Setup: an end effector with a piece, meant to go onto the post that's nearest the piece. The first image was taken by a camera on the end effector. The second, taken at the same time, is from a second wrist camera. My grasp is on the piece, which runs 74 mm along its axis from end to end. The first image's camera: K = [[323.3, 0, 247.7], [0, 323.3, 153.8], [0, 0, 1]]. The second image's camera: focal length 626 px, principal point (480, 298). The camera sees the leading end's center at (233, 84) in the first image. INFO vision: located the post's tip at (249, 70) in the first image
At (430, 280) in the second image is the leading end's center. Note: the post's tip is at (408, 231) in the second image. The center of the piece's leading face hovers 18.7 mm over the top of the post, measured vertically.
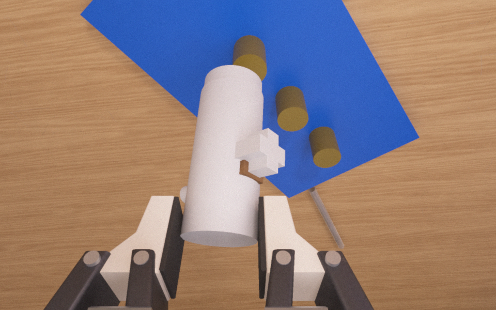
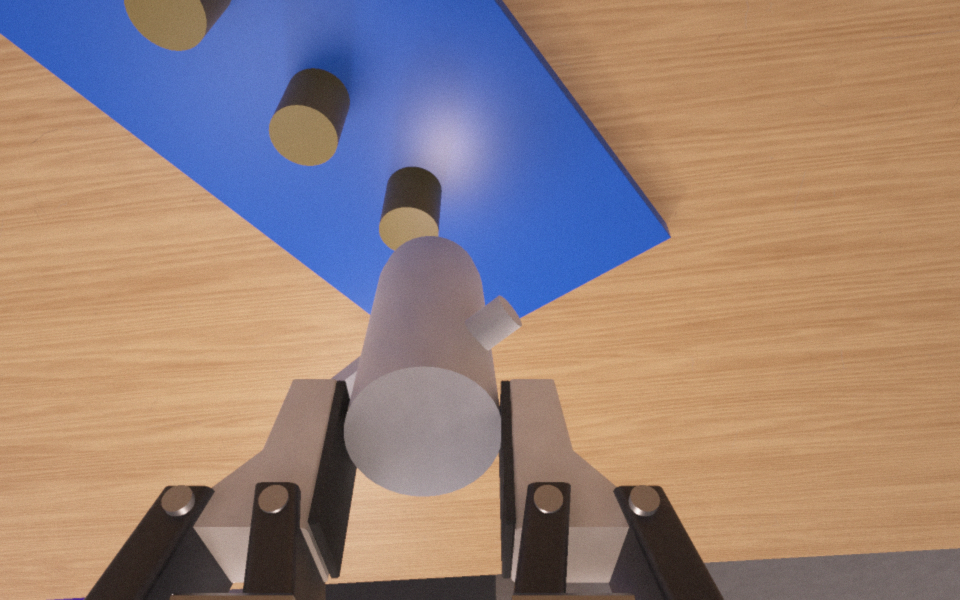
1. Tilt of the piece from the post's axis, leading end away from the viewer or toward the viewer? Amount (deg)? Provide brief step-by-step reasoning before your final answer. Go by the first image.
Leading end at (233, 84)
50 mm back along its center line: (224, 180)
If it were straight, that would be at (229, 157)
The difference has a component of 29.3 px away from the viewer
At about 1.74 px/mm, that's 29.3 / 1.74 = 16.8 mm
Its tail end leans asin(16.8 / 50) = 20° that way, so its leading end points toward the viewer
Answer: toward, 20 deg
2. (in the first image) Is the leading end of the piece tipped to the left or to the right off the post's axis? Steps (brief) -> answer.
Leading end at (233, 84)
50 mm back along its center line: (224, 180)
If it were straight, that would be at (229, 157)
The difference has a component of 5.4 px to the left
At about 2.55 px/mm, that's 5.4 / 2.55 = 2.1 mm
Its tail end leans asin(2.1 / 50) = 2° that way, so its leading end points to the right
Answer: right
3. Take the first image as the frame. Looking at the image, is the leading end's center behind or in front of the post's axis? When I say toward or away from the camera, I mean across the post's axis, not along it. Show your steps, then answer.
The first image: leading end at (233, 84), post at (249, 70)
The second image: leading end at (430, 280), post at (408, 231)
Let g be the gap along the axis, d the offset away from the first image's camera, and s the offset to the right in the first image
s ≈ -7.9 mm
In the first image it looks 6.3 mm out along the axis: 0.5 g + 0.87 d + 0.04 s = 6.3
In the second image it looks 13.1 mm out along the axis: 0.62 g - 0.77 d + 0.11 s = 13.1
Solving: g = 18.7 mm, d = -3.1 mm
Answer: in front
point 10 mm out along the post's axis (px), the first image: (249, 80)
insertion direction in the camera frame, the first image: [0.00, -0.70, 0.72]
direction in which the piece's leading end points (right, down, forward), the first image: [0.05, -0.90, 0.44]
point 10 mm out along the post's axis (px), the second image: (406, 252)
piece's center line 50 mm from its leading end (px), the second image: (426, 368)
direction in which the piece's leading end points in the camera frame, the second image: [-0.05, -0.42, 0.91]
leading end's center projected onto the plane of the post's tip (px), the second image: (434, 240)
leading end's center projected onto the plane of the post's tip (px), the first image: (234, 64)
